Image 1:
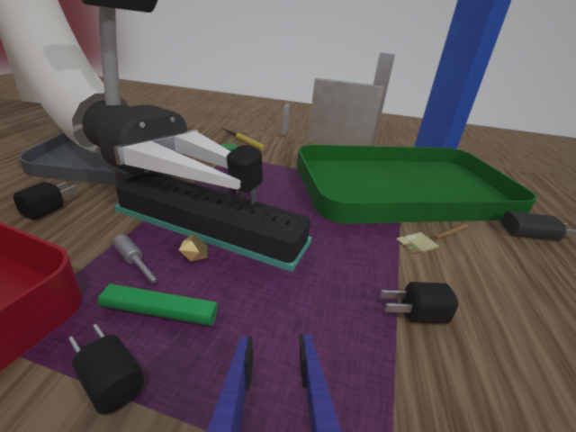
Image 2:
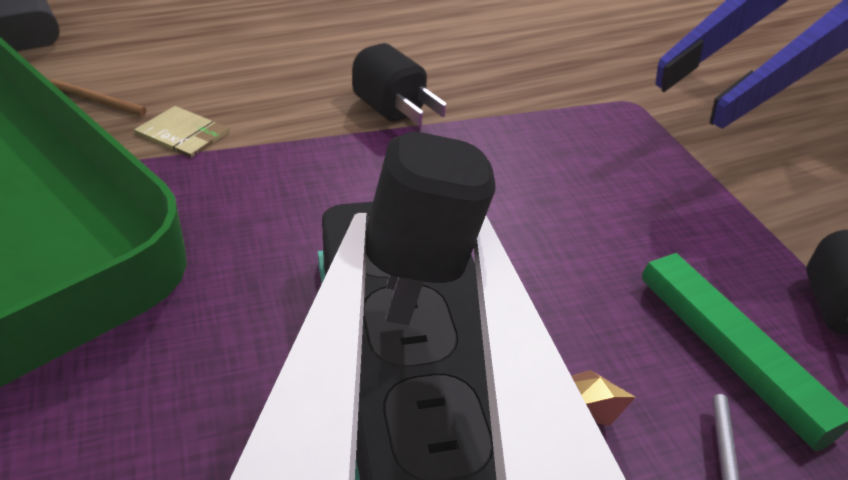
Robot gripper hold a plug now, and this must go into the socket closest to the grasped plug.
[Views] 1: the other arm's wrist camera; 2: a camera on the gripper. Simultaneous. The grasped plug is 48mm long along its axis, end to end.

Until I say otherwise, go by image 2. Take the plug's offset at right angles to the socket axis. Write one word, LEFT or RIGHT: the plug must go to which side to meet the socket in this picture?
RIGHT

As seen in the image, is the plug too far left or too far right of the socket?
Too far left

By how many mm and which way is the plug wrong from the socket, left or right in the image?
3.7 mm left

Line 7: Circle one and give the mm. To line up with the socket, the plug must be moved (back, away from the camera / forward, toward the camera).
Back, away from the camera, 1.2 mm

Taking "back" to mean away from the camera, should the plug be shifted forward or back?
back

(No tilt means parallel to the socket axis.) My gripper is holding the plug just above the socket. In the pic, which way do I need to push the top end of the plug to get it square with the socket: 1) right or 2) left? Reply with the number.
2

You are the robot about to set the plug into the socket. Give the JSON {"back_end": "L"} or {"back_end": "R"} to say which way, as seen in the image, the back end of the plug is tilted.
{"back_end": "R"}

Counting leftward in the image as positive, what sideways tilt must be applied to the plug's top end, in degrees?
11°

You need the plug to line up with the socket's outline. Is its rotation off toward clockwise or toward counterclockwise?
It's off toward clockwise.

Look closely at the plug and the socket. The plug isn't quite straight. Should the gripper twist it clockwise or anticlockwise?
anticlockwise

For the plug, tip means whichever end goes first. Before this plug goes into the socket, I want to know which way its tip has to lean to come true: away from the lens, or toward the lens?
Away from the lens

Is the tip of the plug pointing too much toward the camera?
Yes

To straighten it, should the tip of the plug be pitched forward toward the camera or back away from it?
The tip should be pitched back away from the camera.
